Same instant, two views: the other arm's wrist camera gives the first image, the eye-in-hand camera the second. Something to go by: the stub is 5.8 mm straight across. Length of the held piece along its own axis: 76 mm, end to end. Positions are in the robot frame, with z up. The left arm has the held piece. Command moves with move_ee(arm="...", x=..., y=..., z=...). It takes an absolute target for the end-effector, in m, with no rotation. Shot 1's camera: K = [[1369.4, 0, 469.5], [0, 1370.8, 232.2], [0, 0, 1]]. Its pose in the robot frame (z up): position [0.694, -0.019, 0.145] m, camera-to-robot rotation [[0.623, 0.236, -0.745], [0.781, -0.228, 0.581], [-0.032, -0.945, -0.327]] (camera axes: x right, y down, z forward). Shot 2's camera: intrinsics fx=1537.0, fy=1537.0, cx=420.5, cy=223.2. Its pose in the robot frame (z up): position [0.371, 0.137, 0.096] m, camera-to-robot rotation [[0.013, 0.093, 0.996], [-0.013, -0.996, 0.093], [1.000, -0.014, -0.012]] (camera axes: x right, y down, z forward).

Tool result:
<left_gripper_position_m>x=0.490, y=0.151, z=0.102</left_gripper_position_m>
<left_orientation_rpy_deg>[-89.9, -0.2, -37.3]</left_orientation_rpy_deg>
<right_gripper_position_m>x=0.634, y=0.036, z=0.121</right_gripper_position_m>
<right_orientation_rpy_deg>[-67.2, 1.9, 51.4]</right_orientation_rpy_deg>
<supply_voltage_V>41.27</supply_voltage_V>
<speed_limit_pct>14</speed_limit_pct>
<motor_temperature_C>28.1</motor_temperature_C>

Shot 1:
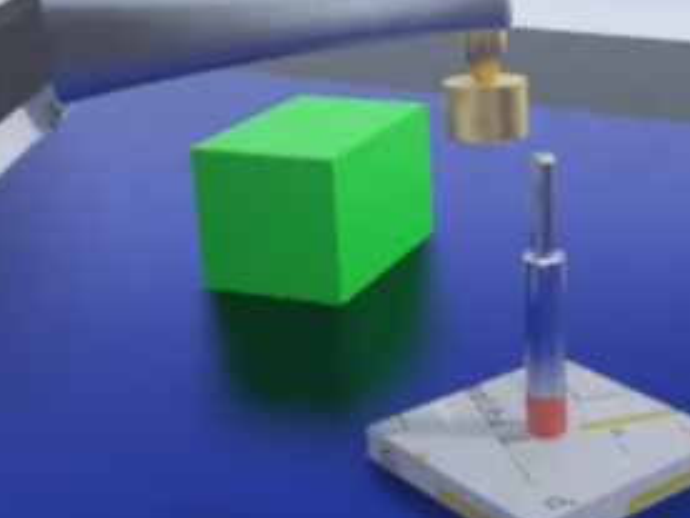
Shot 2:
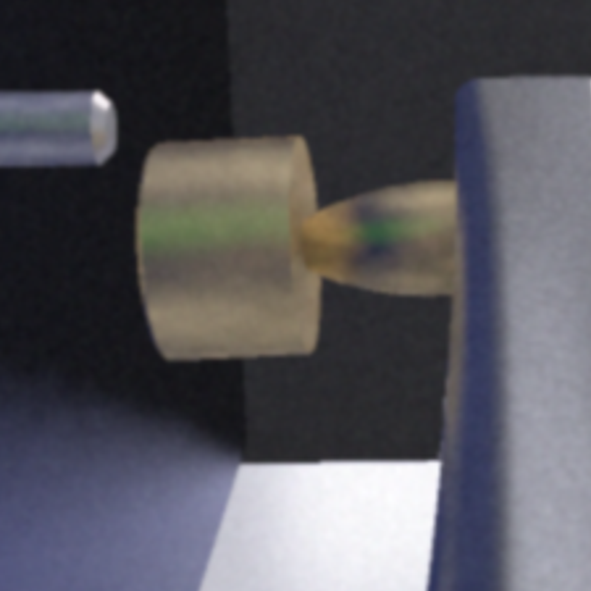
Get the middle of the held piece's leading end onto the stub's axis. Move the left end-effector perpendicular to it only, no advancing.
move_ee(arm="left", x=0.495, y=0.161, z=0.102)
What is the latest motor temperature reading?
28.1 C
